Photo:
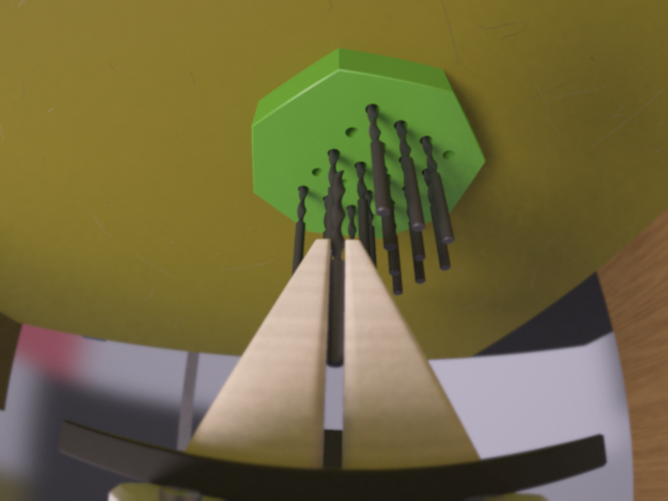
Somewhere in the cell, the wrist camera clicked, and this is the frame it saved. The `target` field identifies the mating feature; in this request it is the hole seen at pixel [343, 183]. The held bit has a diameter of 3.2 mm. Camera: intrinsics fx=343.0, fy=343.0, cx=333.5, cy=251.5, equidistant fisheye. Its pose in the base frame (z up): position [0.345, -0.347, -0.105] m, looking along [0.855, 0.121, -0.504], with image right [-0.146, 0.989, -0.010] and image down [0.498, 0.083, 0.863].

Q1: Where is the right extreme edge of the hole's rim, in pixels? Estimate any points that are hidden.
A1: (349, 183)
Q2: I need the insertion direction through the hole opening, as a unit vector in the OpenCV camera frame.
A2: [0.01, -0.86, 0.50]
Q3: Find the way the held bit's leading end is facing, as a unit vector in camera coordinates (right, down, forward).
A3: [0.03, -0.82, 0.58]
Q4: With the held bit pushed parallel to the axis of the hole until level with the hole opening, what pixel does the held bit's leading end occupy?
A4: (339, 126)
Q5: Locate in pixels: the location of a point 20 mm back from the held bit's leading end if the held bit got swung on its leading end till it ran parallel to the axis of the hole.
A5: (339, 241)
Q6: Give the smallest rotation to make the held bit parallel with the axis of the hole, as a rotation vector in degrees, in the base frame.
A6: [-2, 5, 0]
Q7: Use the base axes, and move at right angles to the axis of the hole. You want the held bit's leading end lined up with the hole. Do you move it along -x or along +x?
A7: +x
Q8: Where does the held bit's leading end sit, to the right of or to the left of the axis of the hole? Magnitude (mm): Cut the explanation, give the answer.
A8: 1.2 mm left
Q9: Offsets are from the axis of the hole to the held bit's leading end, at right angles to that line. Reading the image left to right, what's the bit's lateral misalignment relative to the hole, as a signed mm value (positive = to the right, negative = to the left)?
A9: -1.2 mm
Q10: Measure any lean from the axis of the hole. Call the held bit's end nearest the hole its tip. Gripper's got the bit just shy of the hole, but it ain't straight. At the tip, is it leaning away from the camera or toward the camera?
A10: Away
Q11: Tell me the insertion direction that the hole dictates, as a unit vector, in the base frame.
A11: [0.00, 0.00, -1.00]
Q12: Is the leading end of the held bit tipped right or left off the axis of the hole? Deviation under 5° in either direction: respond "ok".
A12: ok
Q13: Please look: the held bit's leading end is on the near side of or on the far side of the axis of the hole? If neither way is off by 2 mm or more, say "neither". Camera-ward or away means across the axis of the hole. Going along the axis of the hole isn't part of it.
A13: near side
